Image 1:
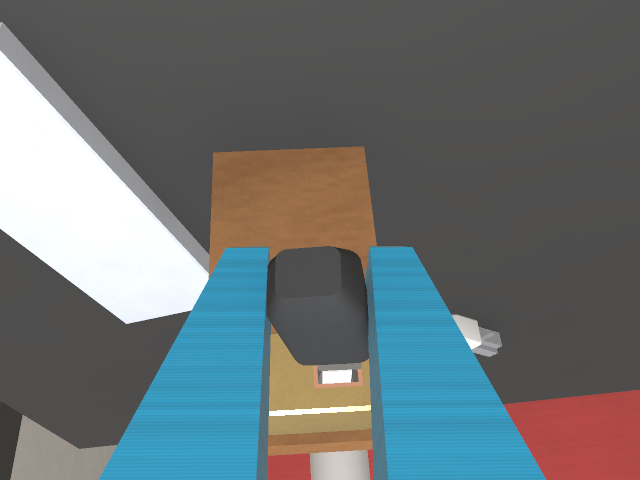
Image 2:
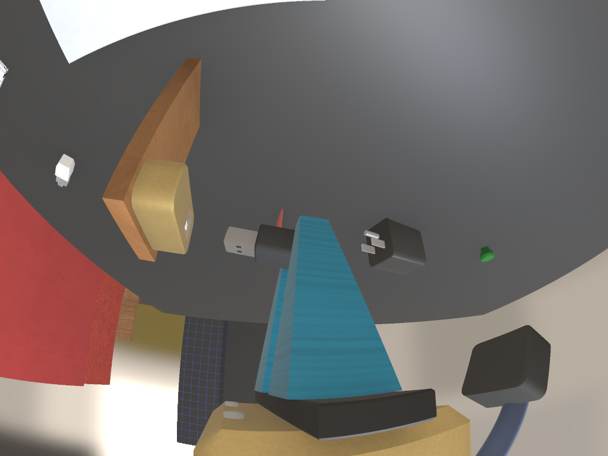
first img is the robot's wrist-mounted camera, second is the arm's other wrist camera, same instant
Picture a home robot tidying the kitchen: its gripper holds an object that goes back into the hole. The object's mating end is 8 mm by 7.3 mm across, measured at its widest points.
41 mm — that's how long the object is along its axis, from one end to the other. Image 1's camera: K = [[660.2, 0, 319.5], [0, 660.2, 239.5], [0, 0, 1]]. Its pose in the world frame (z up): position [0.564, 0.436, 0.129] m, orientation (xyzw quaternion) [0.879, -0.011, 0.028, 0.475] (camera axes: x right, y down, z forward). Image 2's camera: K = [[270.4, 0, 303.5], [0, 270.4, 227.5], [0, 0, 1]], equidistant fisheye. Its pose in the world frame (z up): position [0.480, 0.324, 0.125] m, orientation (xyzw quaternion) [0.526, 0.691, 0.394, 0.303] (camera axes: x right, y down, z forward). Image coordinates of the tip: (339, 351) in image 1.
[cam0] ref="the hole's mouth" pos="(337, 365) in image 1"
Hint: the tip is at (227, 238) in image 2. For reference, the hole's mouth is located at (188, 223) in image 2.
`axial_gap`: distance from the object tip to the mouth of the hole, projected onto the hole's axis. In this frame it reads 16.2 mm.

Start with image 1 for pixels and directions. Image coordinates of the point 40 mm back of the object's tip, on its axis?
(308, 274)
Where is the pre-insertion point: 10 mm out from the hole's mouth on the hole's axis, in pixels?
(338, 346)
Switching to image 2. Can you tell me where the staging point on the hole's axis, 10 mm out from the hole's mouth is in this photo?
(212, 227)
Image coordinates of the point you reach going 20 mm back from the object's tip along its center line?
(278, 247)
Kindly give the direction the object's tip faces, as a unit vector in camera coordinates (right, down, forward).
[-0.98, -0.18, -0.03]
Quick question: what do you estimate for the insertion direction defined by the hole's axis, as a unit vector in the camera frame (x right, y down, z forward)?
[-0.96, -0.14, -0.23]
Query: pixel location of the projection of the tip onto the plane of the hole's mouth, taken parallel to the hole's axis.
(185, 232)
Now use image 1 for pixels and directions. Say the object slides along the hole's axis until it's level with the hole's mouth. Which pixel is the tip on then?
(337, 382)
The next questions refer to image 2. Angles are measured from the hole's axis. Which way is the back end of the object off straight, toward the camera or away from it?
Toward the camera, by 11°.
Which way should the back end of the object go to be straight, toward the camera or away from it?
Away from the camera, by 11°.
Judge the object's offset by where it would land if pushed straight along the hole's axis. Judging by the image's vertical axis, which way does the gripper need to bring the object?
Up
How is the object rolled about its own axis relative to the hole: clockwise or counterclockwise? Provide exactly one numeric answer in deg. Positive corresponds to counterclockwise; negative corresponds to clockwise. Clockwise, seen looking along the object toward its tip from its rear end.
-3
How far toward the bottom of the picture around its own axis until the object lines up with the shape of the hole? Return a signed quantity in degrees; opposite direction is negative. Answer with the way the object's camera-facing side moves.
3
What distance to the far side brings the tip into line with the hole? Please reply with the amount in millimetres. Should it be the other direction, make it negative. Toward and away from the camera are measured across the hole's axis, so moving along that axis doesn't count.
2.0
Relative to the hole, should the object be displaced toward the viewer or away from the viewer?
Away from the viewer
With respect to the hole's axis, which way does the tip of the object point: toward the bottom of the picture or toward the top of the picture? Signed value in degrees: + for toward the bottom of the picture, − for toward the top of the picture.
-3
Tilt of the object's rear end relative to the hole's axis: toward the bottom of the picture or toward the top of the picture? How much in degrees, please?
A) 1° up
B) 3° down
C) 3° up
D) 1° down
B
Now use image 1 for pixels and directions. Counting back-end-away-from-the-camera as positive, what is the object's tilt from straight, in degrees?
-9 degrees
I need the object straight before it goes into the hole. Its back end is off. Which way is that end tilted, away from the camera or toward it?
Toward the camera.
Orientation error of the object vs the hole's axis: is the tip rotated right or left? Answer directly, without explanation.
right
